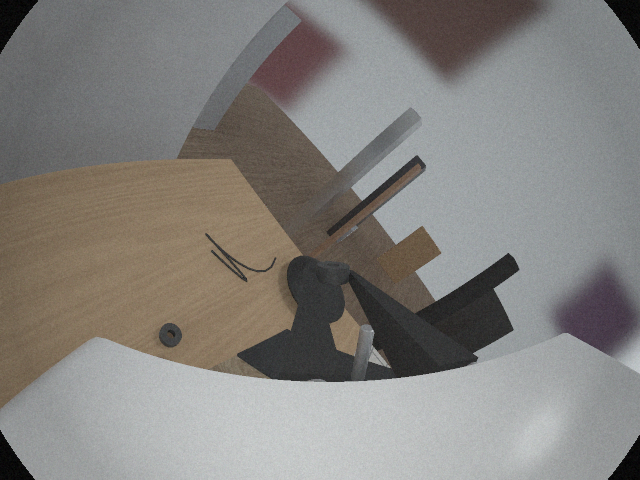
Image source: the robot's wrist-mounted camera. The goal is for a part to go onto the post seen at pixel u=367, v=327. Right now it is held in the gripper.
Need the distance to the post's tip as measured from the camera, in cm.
12.0 cm
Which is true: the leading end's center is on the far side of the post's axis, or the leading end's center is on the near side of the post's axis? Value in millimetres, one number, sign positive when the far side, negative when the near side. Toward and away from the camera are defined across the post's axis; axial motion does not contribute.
37.0
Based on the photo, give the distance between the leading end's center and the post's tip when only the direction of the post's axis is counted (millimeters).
11.9
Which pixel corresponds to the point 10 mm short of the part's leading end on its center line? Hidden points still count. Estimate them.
[333, 265]
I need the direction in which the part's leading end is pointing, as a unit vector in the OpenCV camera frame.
[-0.07, 0.99, 0.14]
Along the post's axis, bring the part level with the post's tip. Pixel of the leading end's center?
[330, 297]
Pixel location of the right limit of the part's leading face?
[348, 281]
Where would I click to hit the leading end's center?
[332, 280]
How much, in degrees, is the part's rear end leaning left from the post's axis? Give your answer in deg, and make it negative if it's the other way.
0.9
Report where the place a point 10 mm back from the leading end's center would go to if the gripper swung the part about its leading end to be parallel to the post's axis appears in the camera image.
[333, 265]
